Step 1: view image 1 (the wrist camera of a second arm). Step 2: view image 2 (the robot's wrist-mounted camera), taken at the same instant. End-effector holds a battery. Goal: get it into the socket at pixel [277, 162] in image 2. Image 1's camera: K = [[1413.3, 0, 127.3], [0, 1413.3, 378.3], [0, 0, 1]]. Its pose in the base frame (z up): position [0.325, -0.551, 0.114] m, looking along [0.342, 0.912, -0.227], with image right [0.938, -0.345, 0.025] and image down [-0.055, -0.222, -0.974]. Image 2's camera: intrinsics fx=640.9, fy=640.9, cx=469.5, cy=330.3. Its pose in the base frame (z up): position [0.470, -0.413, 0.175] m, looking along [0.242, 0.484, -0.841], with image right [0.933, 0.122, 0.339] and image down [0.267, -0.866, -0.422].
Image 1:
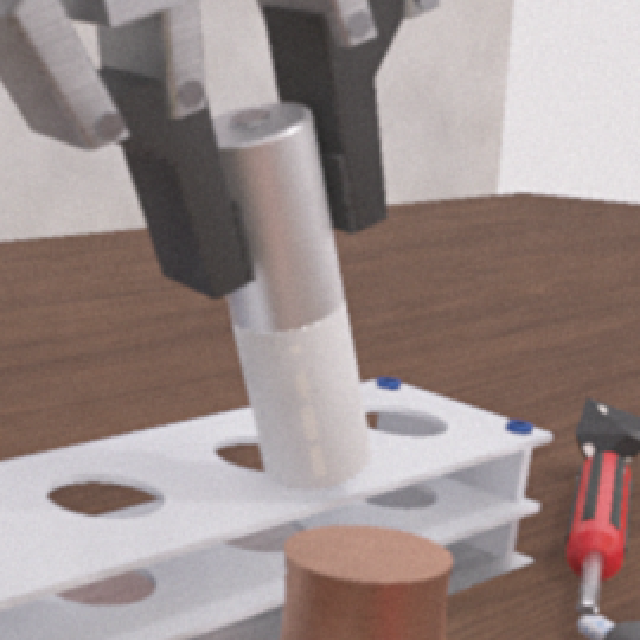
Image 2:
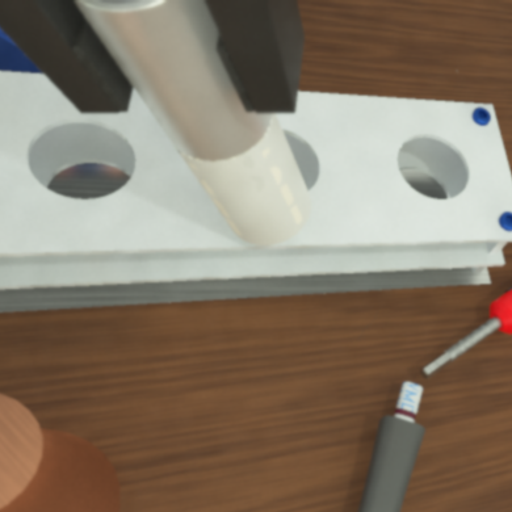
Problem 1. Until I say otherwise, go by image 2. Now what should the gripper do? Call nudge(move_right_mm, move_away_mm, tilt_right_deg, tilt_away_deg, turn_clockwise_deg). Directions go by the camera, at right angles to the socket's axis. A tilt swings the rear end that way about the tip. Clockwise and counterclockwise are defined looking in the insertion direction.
nudge(-0.1, 17.4, 21, 1, 0)
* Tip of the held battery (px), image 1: [318, 460]
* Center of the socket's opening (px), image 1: [266, 454]
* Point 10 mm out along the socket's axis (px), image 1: [272, 408]
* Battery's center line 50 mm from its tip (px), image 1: [271, 228]
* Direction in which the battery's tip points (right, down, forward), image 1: [0.23, 0.86, 0.45]
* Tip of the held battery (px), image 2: [269, 209]
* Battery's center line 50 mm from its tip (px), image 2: [187, 58]
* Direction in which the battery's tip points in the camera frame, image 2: [0.00, 0.36, 0.93]
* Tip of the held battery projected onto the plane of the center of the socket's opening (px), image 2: [267, 218]
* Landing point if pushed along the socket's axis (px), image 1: [315, 483]
